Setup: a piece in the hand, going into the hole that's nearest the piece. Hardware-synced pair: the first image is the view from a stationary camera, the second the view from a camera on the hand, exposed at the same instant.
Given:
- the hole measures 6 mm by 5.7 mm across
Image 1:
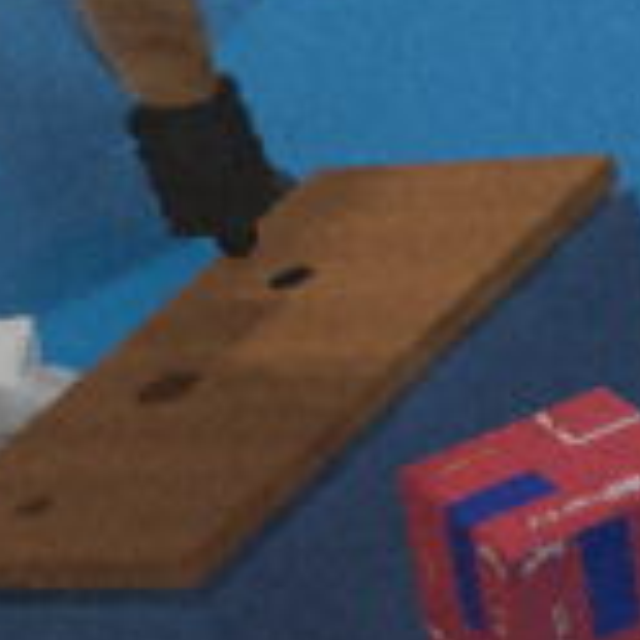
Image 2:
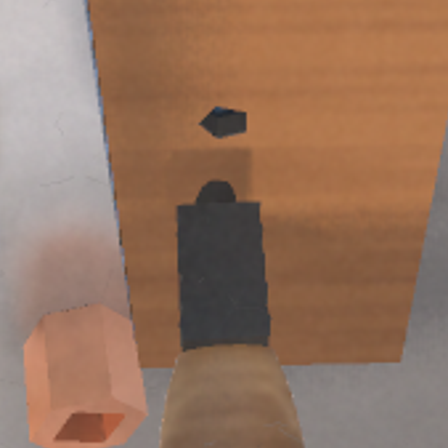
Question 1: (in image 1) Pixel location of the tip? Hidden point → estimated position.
(242, 250)

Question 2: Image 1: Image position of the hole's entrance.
(290, 278)

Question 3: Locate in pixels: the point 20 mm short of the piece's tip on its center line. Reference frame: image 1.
(180, 100)

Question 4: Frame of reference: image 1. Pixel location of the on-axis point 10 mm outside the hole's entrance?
(261, 200)

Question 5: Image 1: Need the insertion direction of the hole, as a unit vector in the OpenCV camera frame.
[0.29, 0.85, 0.45]

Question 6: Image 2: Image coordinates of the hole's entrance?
(224, 122)

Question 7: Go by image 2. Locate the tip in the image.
(216, 186)

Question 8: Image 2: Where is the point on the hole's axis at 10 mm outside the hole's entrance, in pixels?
(226, 189)

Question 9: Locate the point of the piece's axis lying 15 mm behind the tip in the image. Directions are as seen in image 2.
(223, 303)

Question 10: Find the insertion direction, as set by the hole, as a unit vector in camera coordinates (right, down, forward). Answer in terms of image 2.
[-0.02, -0.67, 0.75]

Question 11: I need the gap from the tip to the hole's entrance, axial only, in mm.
6.1

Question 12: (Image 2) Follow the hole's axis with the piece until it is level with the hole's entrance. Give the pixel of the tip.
(215, 146)

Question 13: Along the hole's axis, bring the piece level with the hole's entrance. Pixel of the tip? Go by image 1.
(259, 298)

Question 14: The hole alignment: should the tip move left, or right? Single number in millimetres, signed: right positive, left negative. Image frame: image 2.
+1.2

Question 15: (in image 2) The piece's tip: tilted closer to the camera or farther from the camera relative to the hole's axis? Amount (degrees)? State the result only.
6° closer

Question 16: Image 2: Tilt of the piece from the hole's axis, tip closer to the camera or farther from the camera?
closer

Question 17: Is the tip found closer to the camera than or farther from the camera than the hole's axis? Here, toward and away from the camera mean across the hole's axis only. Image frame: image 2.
farther

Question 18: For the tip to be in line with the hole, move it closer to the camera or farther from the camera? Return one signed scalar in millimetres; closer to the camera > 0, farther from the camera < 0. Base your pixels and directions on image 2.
+4.7

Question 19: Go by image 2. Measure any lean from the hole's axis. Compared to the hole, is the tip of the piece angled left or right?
Left.

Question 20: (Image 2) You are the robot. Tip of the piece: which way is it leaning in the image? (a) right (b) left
b

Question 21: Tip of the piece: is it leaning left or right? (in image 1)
Right.
